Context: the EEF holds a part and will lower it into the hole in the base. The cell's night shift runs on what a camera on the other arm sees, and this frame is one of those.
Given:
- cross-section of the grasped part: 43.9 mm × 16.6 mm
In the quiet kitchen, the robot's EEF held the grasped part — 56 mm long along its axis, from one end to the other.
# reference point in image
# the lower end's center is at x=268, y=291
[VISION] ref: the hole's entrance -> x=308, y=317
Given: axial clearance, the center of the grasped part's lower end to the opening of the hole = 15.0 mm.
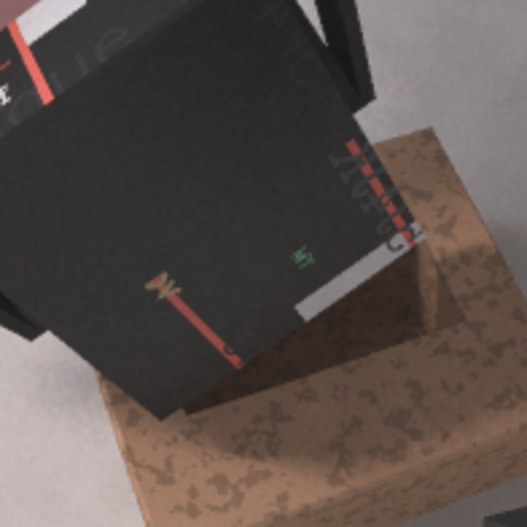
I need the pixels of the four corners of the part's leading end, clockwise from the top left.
x=126, y=339, x=367, y=169, x=421, y=239, x=164, y=417
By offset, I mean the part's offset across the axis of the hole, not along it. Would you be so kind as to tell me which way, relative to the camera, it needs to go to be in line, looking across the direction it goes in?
Away from the camera
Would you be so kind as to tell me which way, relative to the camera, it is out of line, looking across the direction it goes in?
Toward the camera
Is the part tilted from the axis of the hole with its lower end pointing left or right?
right
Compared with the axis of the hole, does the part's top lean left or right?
left
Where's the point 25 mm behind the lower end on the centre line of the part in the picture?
x=187, y=196
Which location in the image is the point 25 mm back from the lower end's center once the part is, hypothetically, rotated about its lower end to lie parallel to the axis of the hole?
x=270, y=192
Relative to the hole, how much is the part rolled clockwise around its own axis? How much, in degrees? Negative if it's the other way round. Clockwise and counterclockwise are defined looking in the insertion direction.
-7
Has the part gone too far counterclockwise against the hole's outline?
Yes
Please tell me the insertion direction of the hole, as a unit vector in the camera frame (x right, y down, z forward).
[-0.02, 0.56, 0.83]
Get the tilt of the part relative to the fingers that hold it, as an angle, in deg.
25°
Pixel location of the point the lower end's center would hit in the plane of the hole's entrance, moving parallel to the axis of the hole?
x=267, y=339
